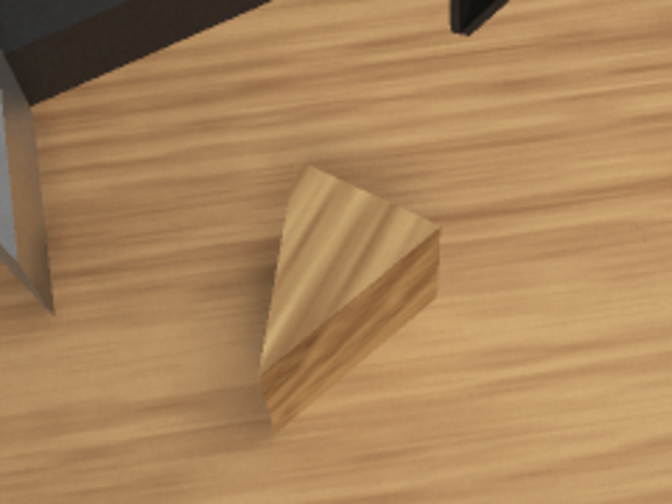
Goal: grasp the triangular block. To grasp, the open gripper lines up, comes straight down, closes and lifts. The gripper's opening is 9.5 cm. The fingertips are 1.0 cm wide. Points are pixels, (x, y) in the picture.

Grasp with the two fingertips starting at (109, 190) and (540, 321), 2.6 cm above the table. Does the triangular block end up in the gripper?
Yes
